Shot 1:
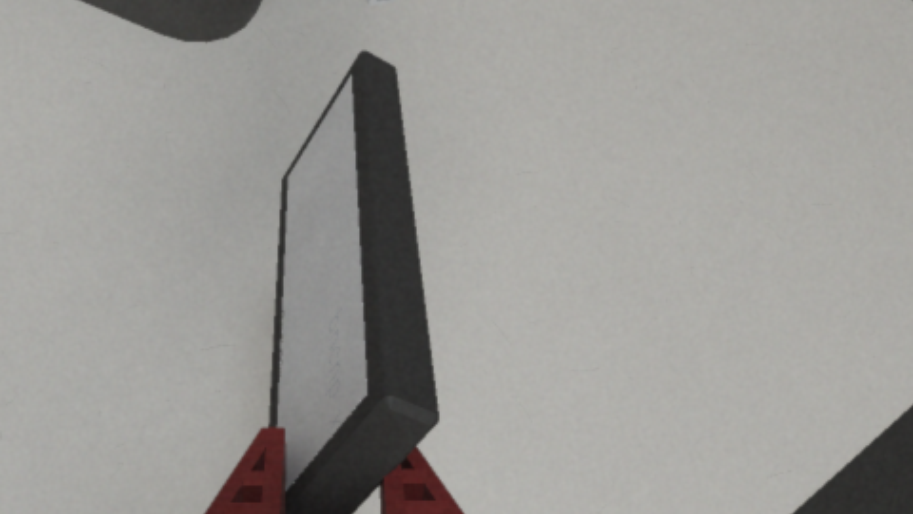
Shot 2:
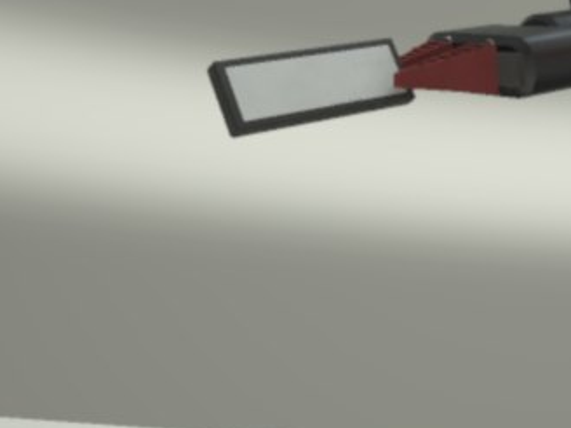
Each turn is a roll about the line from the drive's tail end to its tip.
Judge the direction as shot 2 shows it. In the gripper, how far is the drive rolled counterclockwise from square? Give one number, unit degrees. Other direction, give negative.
30

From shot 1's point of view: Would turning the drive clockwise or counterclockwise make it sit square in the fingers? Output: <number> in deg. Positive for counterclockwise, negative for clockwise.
30

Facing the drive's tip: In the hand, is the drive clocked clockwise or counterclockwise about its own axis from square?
counterclockwise

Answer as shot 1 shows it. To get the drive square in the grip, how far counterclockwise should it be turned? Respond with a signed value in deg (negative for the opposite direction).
30

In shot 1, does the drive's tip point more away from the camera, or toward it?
away
